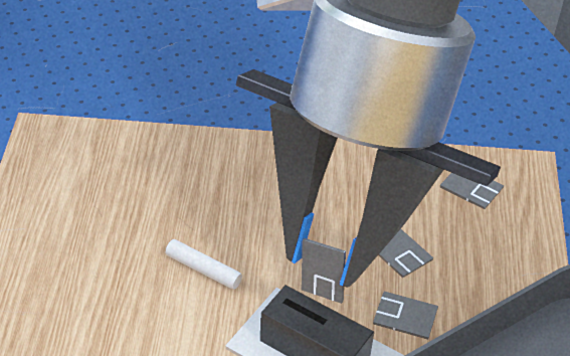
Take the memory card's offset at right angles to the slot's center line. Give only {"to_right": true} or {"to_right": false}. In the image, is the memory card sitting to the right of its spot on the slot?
{"to_right": true}
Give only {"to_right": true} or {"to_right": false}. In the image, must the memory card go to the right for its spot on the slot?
{"to_right": false}
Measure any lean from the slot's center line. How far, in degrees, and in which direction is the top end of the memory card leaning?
3° to the left
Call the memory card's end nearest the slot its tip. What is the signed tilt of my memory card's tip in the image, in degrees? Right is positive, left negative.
3°
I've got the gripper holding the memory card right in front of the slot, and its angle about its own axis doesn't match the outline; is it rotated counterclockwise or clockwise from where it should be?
It's rotated 3° counterclockwise from where it should be.
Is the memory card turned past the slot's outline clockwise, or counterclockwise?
counterclockwise
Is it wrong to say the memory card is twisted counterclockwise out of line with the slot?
No
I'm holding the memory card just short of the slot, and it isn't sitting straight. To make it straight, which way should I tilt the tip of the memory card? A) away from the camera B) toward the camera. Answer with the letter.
A
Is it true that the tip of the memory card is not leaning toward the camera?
No
